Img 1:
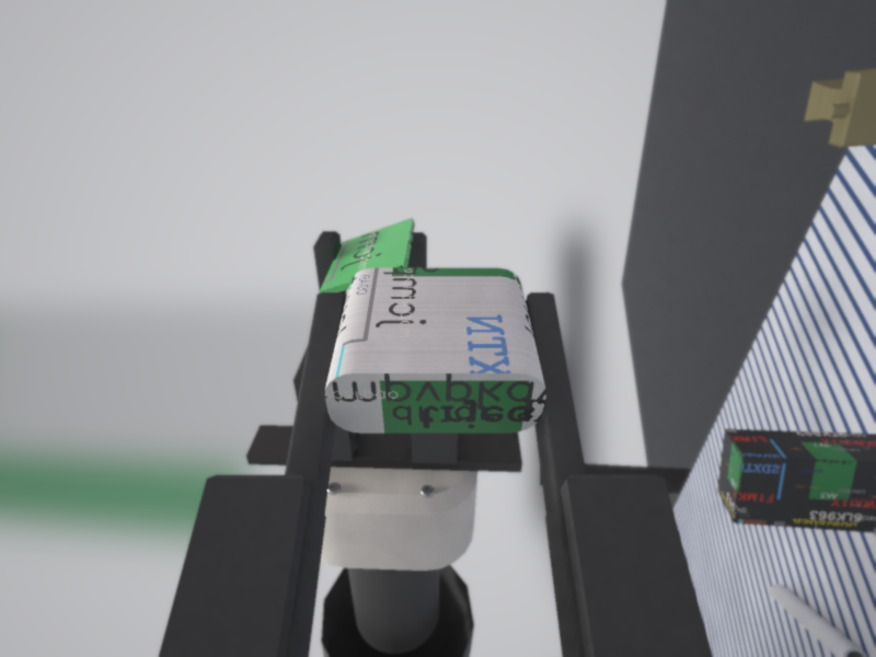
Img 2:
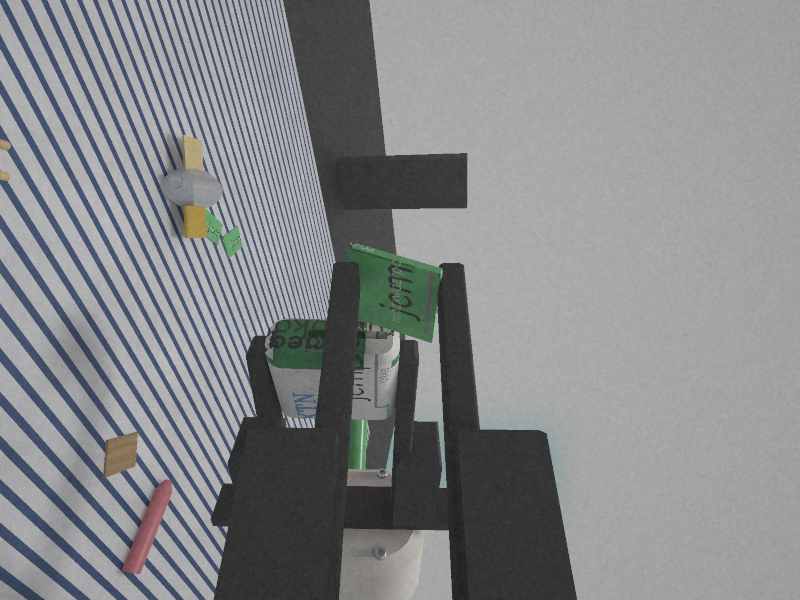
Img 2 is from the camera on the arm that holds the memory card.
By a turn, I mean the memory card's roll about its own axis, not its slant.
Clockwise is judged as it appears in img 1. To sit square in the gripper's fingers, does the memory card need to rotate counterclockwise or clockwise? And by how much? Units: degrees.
Clockwise, 20°

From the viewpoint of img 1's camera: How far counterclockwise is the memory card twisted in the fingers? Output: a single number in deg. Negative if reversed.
20

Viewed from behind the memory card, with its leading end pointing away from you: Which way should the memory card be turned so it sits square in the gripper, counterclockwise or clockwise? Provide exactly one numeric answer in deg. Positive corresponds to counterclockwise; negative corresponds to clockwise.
20

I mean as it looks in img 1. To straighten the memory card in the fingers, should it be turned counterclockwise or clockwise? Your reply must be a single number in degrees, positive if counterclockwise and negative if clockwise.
-20

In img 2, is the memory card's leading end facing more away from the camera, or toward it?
Away
